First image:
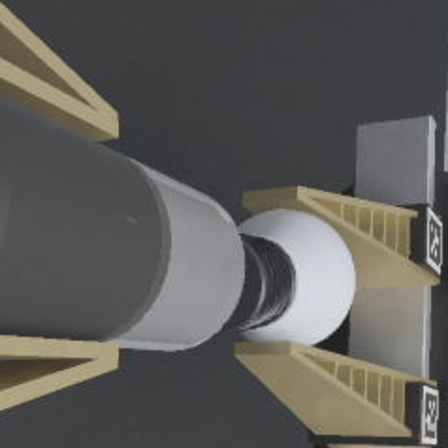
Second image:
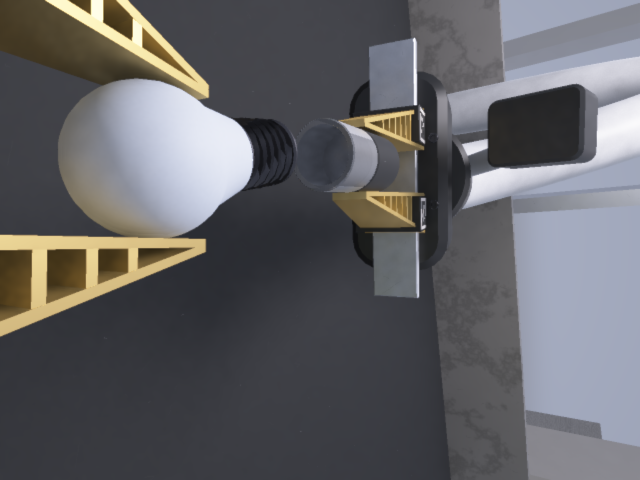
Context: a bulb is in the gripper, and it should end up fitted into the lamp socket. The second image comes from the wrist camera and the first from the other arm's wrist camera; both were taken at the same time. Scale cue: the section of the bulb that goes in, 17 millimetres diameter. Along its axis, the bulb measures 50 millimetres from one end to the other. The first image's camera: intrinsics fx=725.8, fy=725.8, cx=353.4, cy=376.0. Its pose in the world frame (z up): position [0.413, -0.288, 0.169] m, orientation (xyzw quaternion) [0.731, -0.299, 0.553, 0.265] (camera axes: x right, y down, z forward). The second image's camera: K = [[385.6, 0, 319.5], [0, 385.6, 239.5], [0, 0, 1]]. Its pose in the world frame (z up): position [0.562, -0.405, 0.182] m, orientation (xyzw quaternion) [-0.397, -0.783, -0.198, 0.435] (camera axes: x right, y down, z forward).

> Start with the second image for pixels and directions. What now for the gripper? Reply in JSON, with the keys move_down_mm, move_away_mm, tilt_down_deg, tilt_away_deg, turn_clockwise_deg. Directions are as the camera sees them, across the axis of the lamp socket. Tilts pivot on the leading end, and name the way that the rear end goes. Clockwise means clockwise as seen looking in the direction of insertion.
{"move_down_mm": -1.5, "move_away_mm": -3.4, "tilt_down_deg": -9, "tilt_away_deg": -2, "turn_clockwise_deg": 0}
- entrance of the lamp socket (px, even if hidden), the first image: (172, 269)
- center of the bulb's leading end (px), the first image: (216, 283)
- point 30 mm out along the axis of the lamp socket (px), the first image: (265, 294)
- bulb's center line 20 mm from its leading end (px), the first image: (259, 281)
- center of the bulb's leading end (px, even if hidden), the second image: (273, 152)
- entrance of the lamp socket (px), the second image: (321, 155)
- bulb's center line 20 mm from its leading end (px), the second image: (214, 157)
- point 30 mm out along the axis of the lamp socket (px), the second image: (257, 143)
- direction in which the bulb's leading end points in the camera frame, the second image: [0.55, -0.24, 0.80]
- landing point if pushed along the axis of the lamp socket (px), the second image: (310, 158)
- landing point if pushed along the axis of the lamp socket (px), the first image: (148, 266)
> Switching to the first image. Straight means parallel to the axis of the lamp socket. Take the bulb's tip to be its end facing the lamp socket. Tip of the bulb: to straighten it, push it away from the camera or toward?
Away
